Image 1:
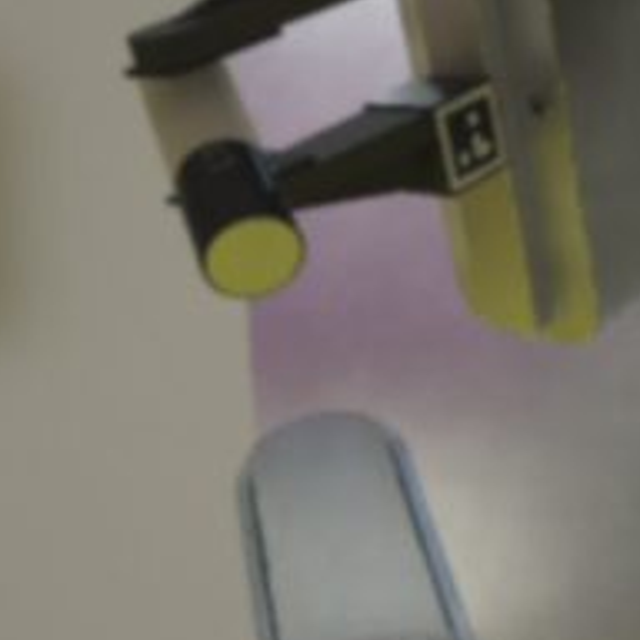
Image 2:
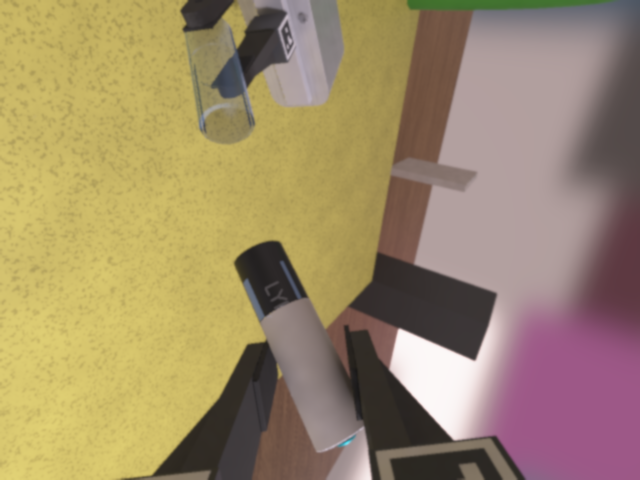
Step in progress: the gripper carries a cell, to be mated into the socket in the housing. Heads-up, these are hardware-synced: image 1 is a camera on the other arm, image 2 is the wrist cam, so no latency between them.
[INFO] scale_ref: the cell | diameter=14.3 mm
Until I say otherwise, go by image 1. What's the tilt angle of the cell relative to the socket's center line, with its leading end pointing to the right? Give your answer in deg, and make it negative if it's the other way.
6

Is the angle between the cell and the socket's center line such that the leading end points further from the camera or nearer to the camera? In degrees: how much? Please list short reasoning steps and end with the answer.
Leading end at (254, 258)
30 mm back along its center line: (205, 135)
If it were straight, that would be at (233, 164)
The difference has a component of 36.6 px nearer to the camera
At about 6.18 px/mm, that's 36.6 / 6.18 = 5.9 mm
Its back end leans asin(5.9 / 30) = 11° that way, so its leading end points further from the camera
Answer: further, 11°

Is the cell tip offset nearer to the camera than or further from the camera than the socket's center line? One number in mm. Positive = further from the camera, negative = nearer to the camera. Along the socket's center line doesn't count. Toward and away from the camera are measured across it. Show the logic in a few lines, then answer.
Image 1: leading end at (254, 258), socket at (325, 482)
Image 2: leading end at (257, 253), socket at (227, 126)
Let g be the gap along the axis, d the offset away from image 1's camera, and s the offset to the right in image 1
s ≈ -2.1 mm
In image 1 it looks 31.1 mm out along the axis: 0.65 g - 0.76 d - 0.01 s = 31.1
In image 2 it looks 1.0 mm across the axis (right is positive): -0.98 d - 0.21 s = 1.0
Solving: g = 47.1 mm, d = -0.6 mm
Answer: -0.6
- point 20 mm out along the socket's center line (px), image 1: (298, 372)
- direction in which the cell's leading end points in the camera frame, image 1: [0.36, 0.66, -0.66]
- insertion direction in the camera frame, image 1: [0.25, 0.54, -0.81]
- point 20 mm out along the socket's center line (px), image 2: (237, 173)
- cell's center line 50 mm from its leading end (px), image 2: (344, 435)
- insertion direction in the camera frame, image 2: [-0.27, -0.86, 0.44]
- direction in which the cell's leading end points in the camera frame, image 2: [-0.46, -0.82, 0.34]
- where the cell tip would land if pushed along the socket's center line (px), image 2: (231, 129)
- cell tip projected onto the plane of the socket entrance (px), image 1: (304, 483)
